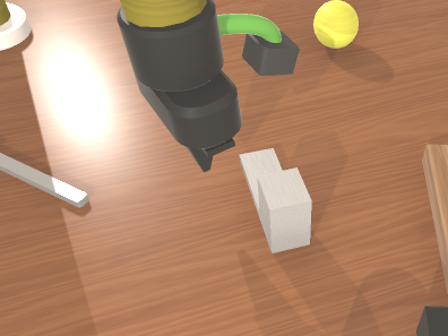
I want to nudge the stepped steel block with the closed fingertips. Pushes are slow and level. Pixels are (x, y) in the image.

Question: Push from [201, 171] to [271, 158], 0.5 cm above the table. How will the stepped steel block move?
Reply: It slides, and turns clockwise by about 25° (seen from above).
